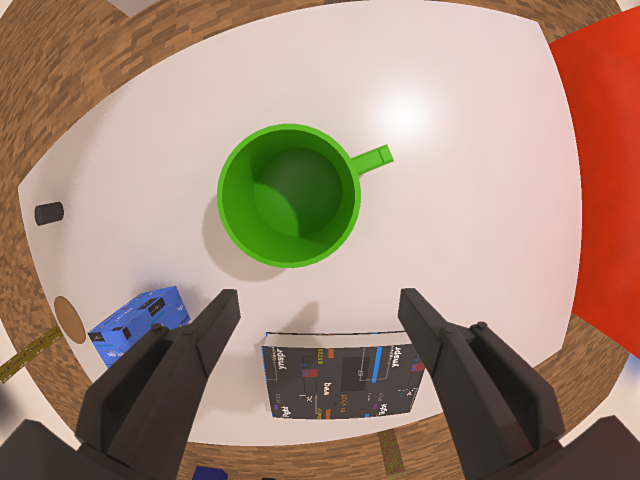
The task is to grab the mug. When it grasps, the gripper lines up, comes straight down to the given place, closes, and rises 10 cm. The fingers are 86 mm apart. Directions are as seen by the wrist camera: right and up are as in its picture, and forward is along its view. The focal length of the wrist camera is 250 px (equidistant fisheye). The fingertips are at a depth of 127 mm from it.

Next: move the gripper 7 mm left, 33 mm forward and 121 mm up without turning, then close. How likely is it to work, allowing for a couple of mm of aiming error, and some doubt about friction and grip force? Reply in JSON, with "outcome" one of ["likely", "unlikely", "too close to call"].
{"outcome": "unlikely"}

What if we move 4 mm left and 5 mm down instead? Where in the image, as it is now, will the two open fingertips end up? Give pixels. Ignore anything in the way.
[232, 313] and [391, 313]

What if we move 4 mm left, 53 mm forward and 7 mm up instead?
[256, 277] and [372, 277]
